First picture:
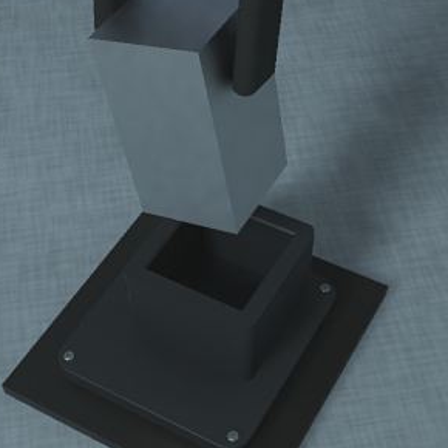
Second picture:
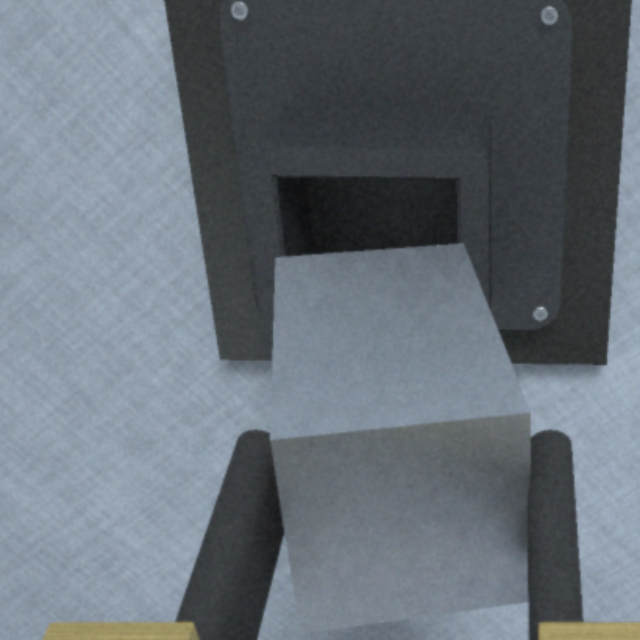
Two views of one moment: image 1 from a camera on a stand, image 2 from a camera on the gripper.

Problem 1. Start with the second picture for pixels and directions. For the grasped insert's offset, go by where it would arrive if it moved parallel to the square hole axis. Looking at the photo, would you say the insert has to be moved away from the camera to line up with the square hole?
No
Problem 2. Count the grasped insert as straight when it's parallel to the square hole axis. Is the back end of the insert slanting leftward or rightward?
It slants rightward.
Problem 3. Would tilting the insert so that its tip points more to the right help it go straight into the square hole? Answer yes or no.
yes
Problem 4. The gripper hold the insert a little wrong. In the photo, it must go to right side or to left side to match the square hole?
Left side
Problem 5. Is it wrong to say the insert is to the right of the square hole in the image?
No
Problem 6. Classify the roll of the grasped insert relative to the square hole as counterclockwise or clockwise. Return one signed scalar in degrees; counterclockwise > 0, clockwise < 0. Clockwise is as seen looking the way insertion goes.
+1
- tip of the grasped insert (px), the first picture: (215, 187)
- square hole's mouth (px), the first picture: (220, 250)
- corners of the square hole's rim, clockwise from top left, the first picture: (200, 196), (293, 233), (242, 309), (146, 267)
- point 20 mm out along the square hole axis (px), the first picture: (219, 211)
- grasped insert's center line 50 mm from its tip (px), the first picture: (184, 53)
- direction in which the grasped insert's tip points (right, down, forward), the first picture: [0.19, 0.63, 0.75]
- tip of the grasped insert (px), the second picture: (377, 333)
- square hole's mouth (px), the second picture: (371, 264)
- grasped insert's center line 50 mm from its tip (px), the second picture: (401, 475)
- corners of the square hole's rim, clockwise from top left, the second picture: (275, 178), (456, 181), (459, 343), (293, 340)
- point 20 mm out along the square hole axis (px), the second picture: (359, 301)
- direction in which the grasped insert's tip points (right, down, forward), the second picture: [-0.20, -0.51, 0.84]
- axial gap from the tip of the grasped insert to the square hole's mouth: 2.5 cm
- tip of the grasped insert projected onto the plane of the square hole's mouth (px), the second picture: (391, 285)
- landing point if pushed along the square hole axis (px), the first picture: (216, 237)
